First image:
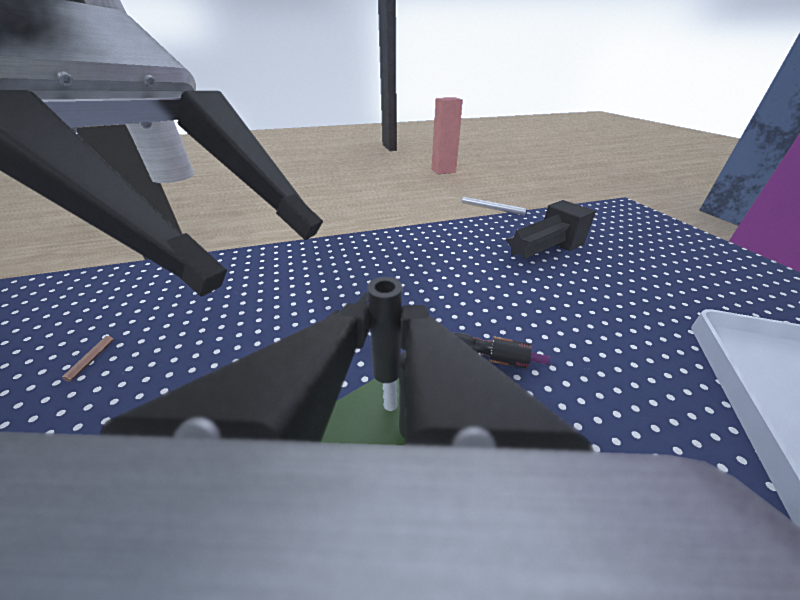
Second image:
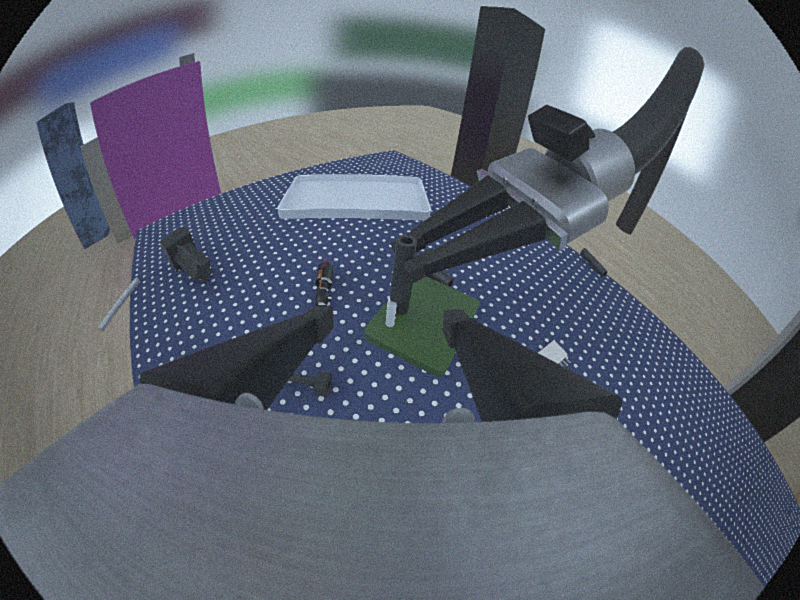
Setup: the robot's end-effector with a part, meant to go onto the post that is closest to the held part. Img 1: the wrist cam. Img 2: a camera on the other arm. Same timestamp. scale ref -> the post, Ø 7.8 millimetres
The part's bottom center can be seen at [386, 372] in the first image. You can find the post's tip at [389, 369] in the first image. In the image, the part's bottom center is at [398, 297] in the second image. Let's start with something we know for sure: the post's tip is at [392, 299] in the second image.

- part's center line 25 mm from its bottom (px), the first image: [385, 335]
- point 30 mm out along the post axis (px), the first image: [388, 324]
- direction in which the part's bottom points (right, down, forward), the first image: [-0.01, 0.78, 0.63]
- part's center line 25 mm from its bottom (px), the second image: [402, 271]
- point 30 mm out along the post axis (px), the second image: [395, 269]
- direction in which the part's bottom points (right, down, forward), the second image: [-0.11, 0.69, 0.72]
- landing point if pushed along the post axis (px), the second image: [397, 299]
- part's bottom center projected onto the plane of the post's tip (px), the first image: [386, 376]

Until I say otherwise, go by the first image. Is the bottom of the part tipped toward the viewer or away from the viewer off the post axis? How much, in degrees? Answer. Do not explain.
away, 1.5 deg

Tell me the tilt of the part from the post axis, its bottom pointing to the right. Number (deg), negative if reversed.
-0.6

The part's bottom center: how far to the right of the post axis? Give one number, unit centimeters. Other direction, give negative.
-0.1

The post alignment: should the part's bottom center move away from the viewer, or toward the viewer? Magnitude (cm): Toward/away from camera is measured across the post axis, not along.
away, 0.4 cm

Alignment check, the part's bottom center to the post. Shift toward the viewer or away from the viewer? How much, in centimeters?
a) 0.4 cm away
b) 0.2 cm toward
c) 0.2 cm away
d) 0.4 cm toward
a

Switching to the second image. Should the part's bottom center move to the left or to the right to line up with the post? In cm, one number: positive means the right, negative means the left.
-0.4

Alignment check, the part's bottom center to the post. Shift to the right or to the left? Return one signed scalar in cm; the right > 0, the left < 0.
-0.4
